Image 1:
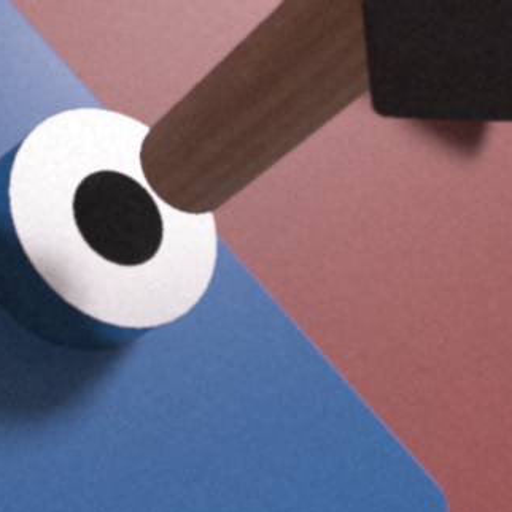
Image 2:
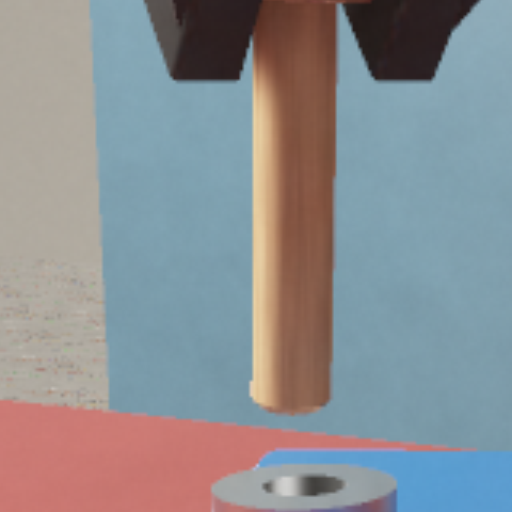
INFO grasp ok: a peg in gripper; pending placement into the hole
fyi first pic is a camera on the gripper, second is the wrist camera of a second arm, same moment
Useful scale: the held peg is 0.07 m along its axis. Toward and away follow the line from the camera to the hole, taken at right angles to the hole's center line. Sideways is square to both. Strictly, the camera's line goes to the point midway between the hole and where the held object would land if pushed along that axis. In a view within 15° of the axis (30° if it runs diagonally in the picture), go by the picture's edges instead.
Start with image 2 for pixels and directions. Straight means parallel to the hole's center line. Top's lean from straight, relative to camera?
5° toward the camera.
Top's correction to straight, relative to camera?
5° away from the camera.
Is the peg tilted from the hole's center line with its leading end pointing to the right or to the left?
left
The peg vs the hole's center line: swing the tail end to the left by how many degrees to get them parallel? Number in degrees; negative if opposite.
+2
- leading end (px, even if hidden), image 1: (180, 172)
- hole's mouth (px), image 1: (119, 217)
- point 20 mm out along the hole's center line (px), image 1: (220, 152)
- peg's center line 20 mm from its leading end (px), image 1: (275, 90)
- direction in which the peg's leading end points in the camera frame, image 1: [-0.62, 0.25, 0.75]
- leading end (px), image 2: (291, 406)
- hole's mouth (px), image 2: (304, 485)
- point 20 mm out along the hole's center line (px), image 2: (301, 344)
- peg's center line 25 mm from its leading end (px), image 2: (293, 228)
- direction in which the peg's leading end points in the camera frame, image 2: [-0.07, 0.95, 0.30]
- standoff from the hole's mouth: 11.4 mm
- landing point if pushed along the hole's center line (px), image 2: (293, 485)
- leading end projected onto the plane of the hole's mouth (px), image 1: (125, 208)
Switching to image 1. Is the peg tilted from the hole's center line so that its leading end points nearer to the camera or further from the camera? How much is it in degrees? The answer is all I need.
4 degrees further
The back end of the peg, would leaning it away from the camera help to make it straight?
Yes
